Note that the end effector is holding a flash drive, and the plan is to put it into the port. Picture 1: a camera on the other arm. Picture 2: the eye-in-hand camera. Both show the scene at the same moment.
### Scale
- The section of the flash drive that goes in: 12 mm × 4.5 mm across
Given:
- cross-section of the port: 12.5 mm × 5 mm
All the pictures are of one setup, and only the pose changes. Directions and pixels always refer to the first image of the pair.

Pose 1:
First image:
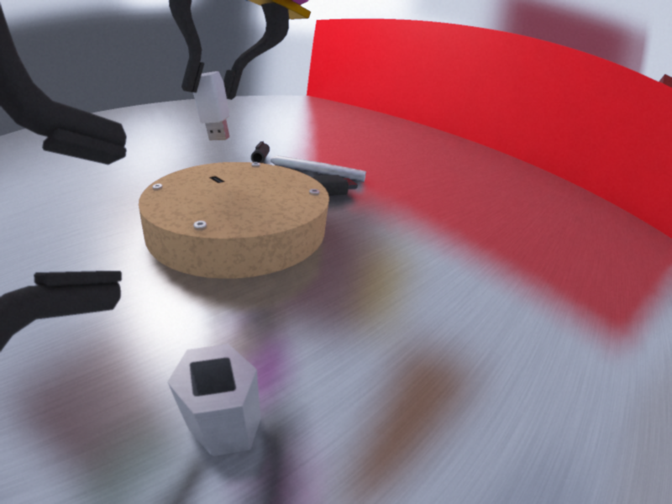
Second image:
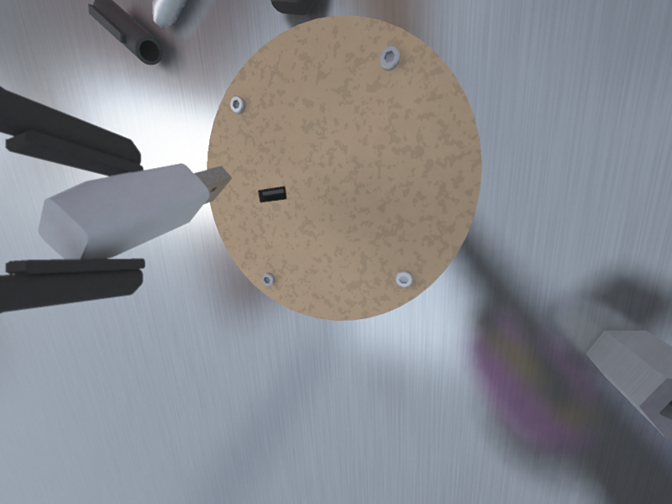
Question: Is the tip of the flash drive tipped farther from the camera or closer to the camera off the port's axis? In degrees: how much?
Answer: farther, 7°
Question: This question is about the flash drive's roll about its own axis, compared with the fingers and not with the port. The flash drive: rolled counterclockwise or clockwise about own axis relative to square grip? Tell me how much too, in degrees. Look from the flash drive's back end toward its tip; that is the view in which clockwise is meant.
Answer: counterclockwise, 29°
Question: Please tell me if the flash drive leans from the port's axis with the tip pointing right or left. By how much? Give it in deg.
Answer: right, 13°
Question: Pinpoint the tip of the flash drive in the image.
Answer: (219, 138)
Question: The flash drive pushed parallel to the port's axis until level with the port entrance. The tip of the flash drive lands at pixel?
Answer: (219, 176)

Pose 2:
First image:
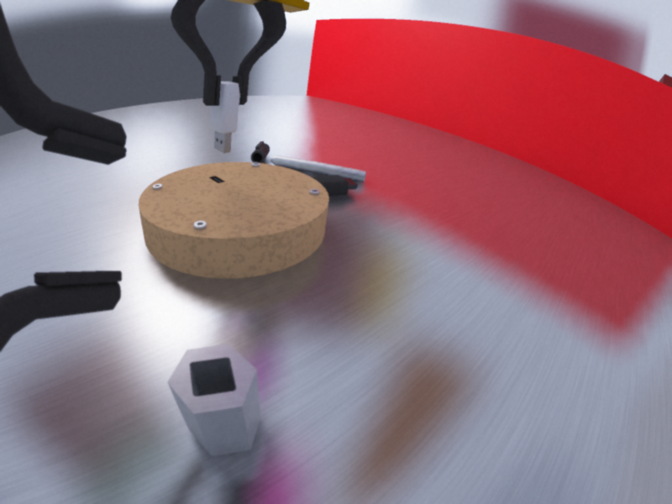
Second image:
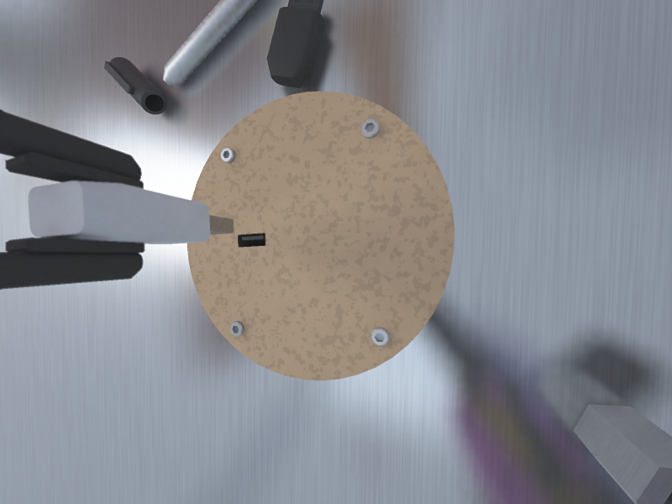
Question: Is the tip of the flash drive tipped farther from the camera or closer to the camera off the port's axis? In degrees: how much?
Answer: farther, 3°
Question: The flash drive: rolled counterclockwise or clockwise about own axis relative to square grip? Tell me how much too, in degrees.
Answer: 0°
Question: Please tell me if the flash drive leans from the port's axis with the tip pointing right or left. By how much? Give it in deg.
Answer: left, 2°
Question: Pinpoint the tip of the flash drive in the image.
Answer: (222, 150)
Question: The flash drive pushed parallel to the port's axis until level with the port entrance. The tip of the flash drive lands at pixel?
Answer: (222, 178)

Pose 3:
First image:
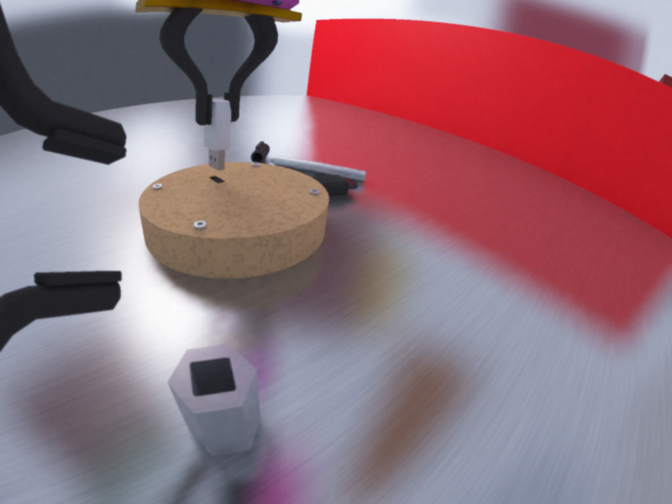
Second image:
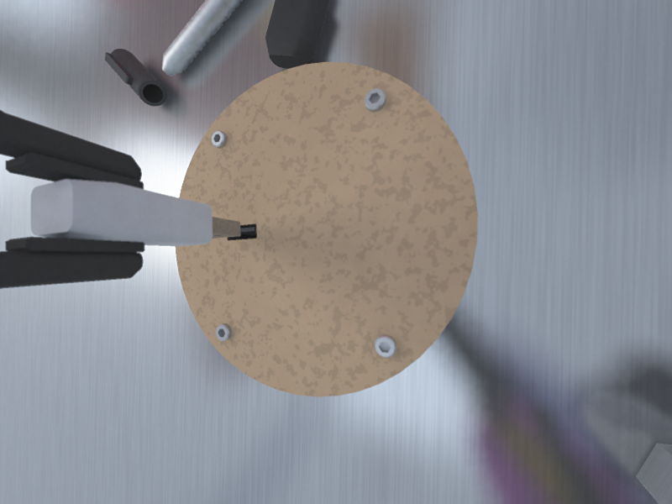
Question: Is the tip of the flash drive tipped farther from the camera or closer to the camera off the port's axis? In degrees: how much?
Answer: 0°
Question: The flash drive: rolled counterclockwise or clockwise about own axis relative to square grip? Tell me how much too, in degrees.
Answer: 0°
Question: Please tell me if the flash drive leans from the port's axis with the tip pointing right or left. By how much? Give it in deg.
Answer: 0°
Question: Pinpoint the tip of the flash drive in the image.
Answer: (216, 167)
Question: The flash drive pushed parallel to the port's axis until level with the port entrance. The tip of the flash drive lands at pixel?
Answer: (216, 179)
